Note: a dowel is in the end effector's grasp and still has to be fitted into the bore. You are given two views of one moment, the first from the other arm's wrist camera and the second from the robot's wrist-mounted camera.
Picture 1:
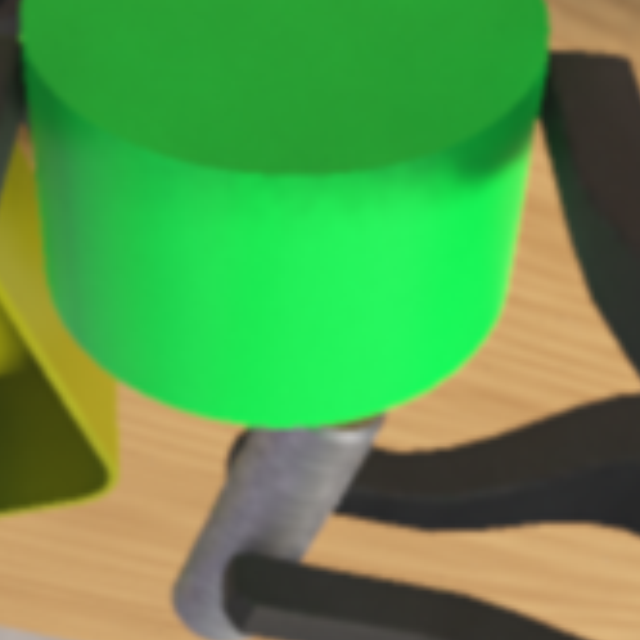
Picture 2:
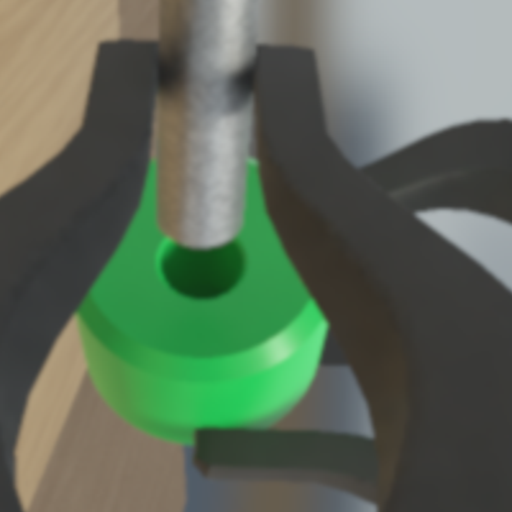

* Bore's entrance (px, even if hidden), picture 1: [298, 269]
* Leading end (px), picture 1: [335, 392]
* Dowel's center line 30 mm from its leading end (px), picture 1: [235, 572]
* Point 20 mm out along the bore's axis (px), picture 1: [290, 422]
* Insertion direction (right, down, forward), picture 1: [0.03, -0.82, -0.57]
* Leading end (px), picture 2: [199, 222]
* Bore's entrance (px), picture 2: [201, 260]
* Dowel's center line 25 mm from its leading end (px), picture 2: [207, 43]
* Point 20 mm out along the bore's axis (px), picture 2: [202, 176]
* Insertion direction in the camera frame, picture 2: [-0.02, 0.68, 0.73]
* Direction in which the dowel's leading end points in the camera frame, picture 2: [-0.05, 0.87, 0.50]
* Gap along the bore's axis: 16 mm
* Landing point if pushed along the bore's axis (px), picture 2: [199, 285]
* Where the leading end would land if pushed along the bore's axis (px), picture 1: [344, 268]
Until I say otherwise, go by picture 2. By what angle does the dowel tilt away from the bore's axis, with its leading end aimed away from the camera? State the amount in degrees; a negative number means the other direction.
-17
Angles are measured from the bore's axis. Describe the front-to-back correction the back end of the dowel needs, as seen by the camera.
Leaning toward the camera
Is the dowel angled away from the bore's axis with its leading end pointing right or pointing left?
Left
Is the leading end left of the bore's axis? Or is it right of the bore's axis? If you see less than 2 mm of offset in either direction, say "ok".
ok
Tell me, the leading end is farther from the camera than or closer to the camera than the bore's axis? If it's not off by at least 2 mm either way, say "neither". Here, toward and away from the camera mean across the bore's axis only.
Closer
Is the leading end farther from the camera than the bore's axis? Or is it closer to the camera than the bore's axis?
Closer
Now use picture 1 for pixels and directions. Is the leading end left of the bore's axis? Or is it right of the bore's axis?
Right
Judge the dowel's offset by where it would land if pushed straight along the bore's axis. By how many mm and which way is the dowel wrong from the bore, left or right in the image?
4 mm right
